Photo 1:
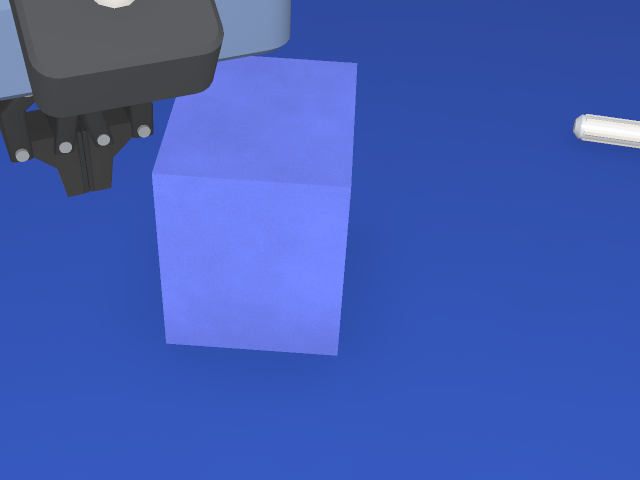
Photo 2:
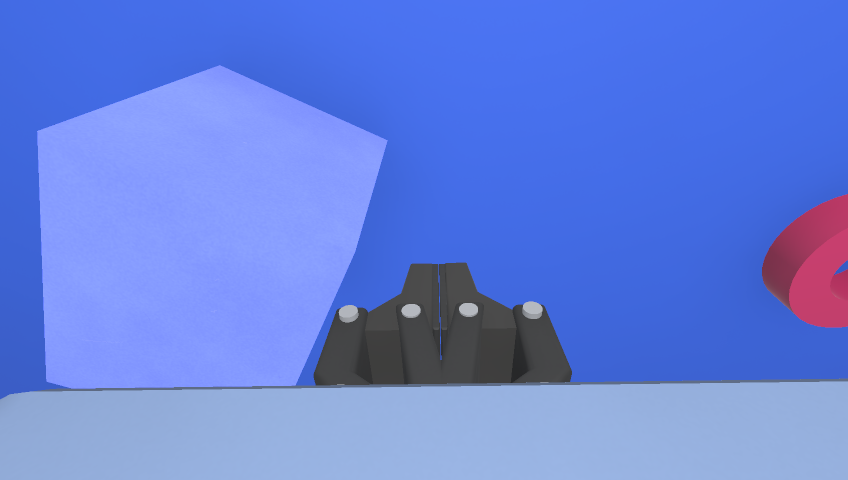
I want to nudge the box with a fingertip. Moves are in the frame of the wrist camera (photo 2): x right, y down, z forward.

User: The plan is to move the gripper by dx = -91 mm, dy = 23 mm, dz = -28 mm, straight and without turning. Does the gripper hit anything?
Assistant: Yes.

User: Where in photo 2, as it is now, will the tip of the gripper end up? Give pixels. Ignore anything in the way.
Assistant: [56, 400]
